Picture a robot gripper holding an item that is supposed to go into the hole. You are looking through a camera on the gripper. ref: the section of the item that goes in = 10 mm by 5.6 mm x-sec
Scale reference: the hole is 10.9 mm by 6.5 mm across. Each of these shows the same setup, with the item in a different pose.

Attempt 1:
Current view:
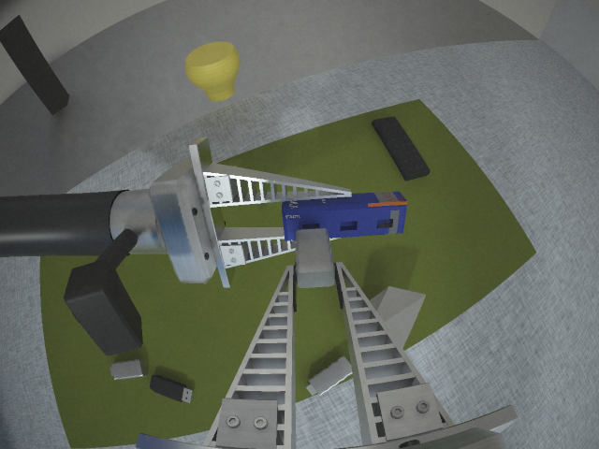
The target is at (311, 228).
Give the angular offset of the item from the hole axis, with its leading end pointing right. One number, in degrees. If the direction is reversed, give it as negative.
0

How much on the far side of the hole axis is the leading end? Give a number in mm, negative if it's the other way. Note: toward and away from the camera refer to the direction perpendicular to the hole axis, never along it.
0.0

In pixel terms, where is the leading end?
(311, 232)

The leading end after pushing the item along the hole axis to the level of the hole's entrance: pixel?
(311, 228)

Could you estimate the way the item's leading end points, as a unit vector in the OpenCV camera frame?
[-0.02, -0.48, 0.88]

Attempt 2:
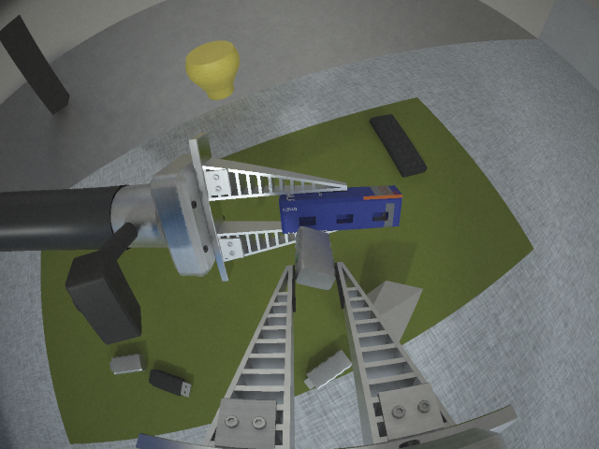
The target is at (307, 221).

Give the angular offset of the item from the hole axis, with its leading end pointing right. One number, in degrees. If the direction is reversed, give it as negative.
0

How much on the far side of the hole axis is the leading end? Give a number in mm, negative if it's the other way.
2.6

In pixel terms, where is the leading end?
(311, 232)

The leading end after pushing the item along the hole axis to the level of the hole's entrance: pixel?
(311, 224)

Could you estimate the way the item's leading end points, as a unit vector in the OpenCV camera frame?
[-0.01, -0.48, 0.88]

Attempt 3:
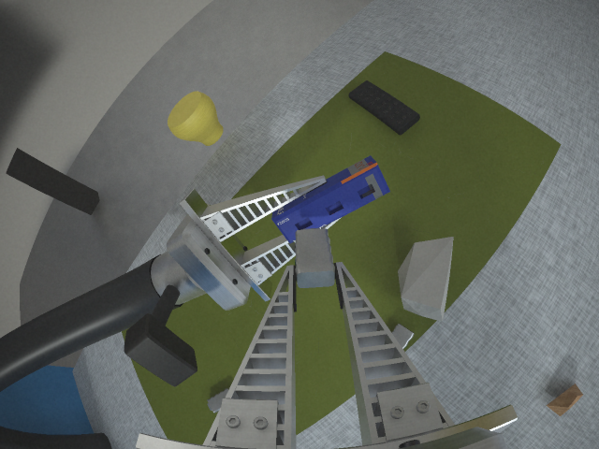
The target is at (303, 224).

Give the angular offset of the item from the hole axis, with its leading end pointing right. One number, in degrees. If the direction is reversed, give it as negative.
0

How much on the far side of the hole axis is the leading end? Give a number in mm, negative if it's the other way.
-5.3

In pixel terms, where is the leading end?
(311, 232)

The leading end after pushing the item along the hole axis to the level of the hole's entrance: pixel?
(309, 217)

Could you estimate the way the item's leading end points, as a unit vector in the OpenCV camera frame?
[-0.02, -0.48, 0.88]

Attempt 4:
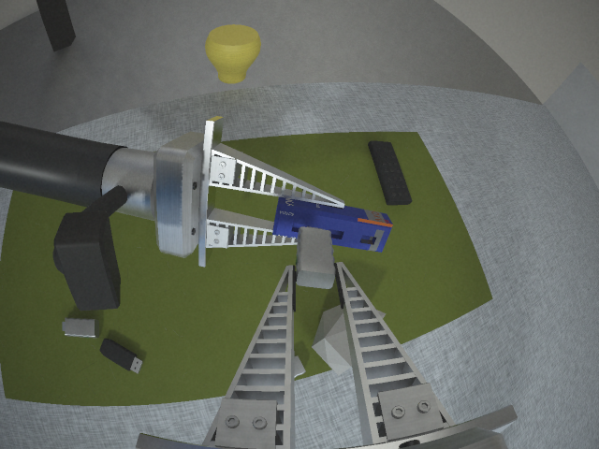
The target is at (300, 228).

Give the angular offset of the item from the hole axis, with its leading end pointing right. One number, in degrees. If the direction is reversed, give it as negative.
2

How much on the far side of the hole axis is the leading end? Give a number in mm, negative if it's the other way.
-4.4

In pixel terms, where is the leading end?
(314, 231)

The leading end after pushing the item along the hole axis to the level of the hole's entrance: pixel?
(312, 221)

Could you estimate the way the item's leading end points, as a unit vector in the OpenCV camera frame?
[0.02, -0.50, 0.87]

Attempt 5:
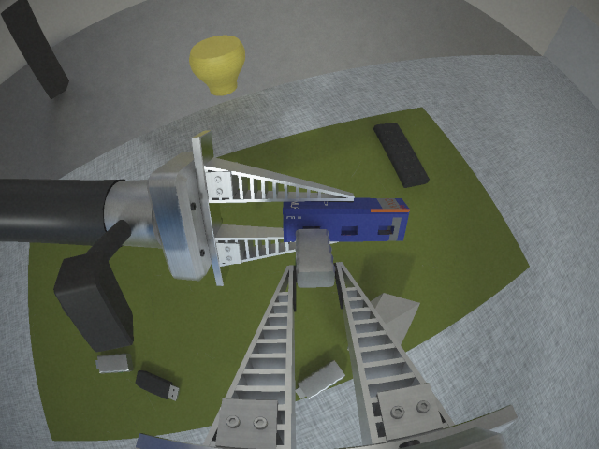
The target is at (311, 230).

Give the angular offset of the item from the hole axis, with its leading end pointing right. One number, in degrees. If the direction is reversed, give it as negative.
0

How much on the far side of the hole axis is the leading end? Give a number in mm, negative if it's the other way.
0.4

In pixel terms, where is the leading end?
(311, 232)

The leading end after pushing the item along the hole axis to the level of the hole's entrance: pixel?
(311, 231)

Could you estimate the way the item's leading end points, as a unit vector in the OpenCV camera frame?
[-0.02, -0.48, 0.88]

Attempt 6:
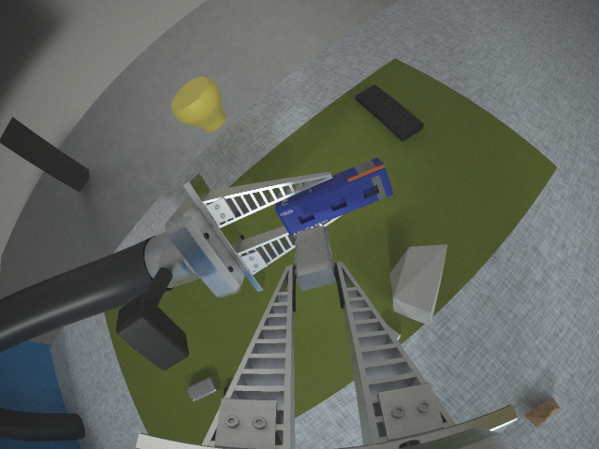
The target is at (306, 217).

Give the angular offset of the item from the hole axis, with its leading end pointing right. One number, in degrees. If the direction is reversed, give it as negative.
0

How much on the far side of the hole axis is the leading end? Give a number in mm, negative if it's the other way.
-2.8

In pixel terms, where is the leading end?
(311, 232)

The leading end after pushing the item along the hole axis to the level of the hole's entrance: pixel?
(309, 214)

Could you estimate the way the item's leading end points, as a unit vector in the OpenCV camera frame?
[-0.02, -0.48, 0.88]
